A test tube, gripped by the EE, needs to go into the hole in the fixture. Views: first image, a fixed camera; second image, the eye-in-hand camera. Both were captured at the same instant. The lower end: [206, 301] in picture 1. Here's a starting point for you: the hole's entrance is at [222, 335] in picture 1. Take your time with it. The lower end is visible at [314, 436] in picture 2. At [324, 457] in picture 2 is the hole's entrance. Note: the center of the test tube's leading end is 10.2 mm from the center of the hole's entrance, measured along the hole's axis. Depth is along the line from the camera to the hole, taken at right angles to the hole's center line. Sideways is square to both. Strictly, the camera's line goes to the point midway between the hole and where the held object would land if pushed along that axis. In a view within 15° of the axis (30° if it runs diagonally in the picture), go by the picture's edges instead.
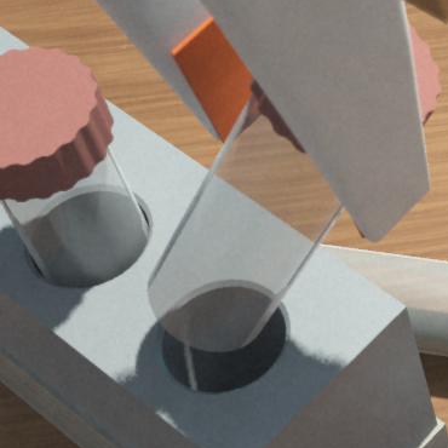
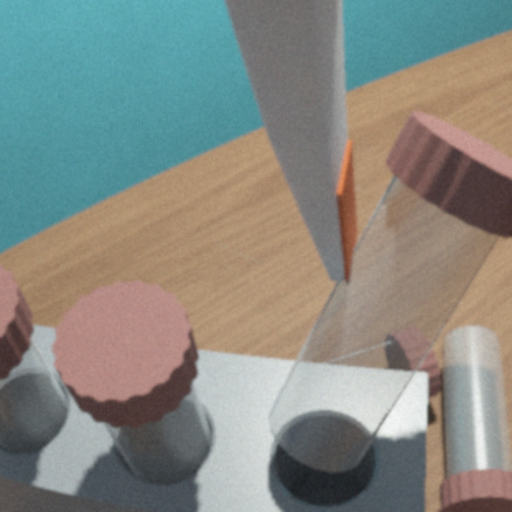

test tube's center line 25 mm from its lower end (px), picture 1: [246, 237]
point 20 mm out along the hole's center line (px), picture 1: [199, 285]
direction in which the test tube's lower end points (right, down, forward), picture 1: [-0.49, 0.54, 0.68]
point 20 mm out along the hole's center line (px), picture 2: [323, 422]
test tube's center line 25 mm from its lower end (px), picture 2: [356, 363]
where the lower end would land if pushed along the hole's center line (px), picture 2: [315, 453]
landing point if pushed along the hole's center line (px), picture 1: [217, 327]
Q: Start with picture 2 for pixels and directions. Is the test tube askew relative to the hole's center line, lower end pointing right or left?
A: left
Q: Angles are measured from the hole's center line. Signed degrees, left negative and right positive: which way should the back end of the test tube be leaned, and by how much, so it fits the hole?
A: -26°
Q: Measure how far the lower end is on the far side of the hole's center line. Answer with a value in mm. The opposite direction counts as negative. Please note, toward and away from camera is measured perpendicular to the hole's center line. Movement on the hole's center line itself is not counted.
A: 1
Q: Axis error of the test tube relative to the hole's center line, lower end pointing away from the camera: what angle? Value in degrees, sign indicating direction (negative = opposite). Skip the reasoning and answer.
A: -21
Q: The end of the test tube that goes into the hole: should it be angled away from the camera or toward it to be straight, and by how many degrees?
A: Away from the camera, 21°
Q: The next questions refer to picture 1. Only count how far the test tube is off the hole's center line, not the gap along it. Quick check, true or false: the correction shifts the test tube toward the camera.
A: True
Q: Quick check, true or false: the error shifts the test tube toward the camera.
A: False
